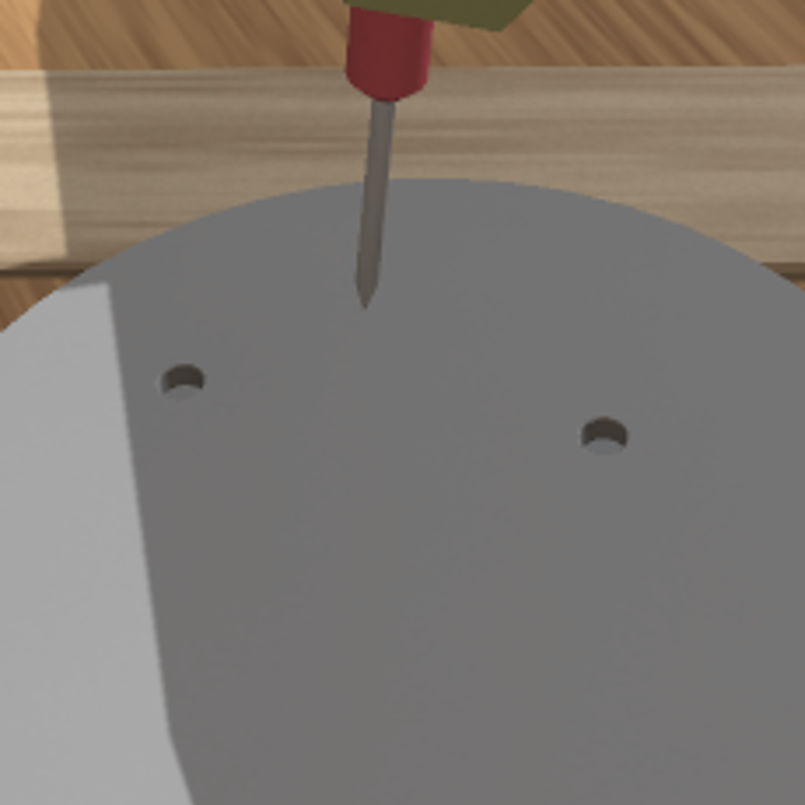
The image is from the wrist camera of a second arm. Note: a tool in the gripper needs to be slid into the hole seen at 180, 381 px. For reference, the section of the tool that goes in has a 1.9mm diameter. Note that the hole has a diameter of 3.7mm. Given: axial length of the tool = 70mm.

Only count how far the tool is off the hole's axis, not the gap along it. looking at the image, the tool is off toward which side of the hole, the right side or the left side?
the right side

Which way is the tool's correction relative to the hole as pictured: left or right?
Left

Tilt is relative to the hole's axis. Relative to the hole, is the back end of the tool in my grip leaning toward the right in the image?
Yes

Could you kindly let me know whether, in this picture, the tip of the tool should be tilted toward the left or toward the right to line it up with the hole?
The tip should be tilted toward the right.
